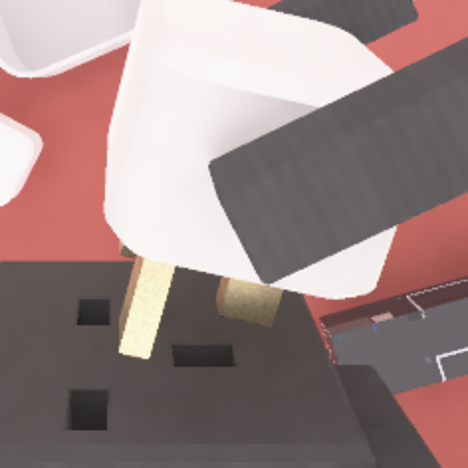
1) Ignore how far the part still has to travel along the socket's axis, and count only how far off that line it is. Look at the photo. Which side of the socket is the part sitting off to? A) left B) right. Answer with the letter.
B
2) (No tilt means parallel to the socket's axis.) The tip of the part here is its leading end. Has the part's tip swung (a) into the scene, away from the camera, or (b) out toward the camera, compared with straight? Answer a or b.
a
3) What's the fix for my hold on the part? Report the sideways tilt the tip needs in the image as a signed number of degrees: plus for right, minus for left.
13.6°
